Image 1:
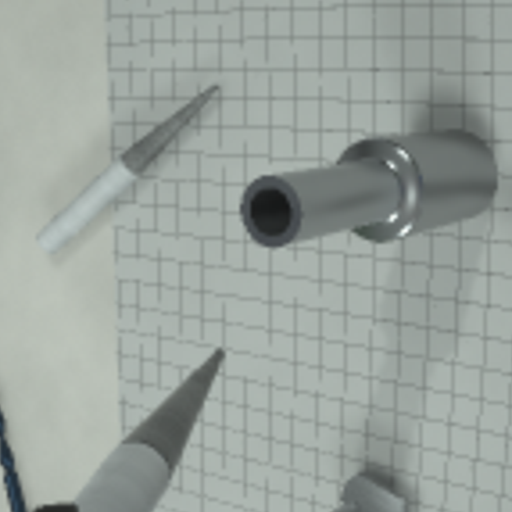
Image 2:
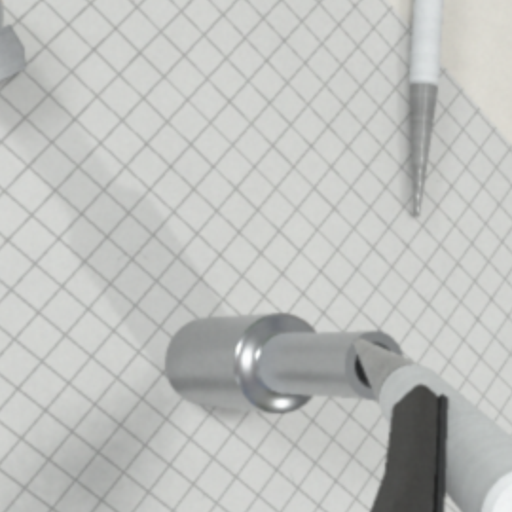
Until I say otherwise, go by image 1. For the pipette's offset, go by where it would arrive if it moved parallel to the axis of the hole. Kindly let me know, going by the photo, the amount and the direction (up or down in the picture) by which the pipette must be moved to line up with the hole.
Up, 27.7 mm
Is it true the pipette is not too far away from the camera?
Yes
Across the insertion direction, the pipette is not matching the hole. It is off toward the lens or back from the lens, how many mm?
Toward the lens, 4.3 mm.
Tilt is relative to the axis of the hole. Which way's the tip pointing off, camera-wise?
Away from the camera.
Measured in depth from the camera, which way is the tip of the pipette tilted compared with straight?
Away from the camera
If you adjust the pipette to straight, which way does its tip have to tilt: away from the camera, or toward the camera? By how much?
Toward the camera, 17 degrees
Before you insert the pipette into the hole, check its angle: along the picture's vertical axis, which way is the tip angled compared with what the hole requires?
Up
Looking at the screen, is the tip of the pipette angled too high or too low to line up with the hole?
Too high
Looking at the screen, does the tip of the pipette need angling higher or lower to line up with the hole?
Lower
